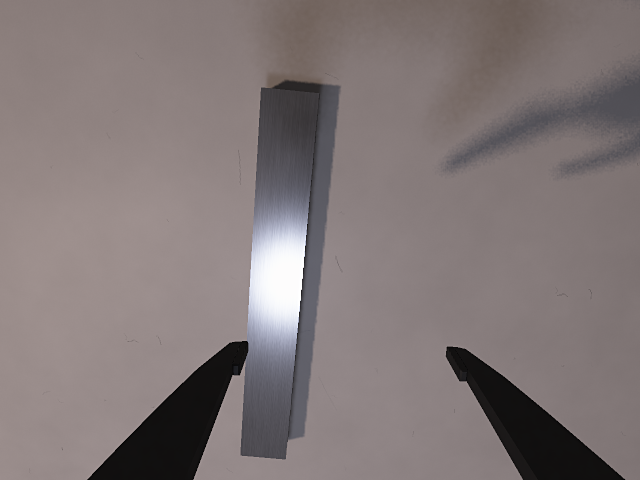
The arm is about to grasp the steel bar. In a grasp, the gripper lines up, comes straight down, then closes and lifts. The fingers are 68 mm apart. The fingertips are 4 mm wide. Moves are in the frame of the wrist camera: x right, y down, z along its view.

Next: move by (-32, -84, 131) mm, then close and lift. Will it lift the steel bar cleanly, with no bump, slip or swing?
No.
